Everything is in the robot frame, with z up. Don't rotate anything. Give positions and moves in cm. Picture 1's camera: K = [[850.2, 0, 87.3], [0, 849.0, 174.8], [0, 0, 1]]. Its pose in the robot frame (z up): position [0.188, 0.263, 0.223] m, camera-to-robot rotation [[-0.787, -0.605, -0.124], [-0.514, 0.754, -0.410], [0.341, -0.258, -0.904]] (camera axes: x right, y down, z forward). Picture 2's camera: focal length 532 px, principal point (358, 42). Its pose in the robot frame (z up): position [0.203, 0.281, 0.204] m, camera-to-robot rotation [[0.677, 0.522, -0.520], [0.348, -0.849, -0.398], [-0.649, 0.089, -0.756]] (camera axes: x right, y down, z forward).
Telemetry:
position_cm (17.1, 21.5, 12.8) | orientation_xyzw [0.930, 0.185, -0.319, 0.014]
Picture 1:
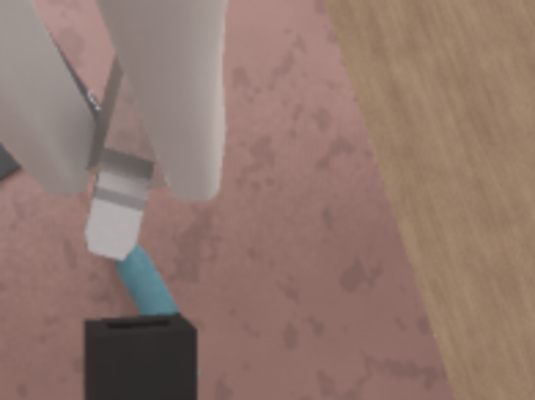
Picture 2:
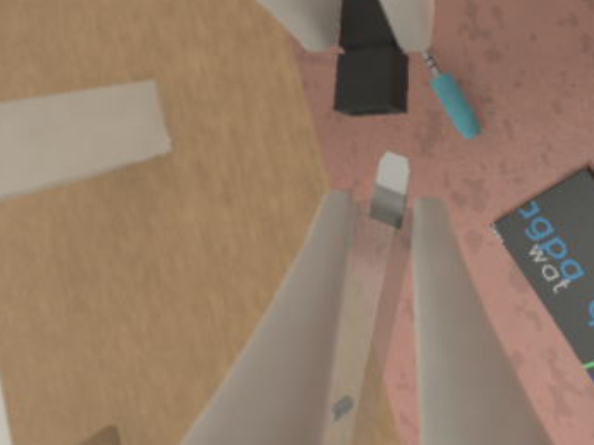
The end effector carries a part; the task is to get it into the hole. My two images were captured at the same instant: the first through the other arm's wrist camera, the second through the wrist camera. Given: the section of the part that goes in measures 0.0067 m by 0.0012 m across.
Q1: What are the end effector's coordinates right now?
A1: (17.1, 21.5, 12.8)
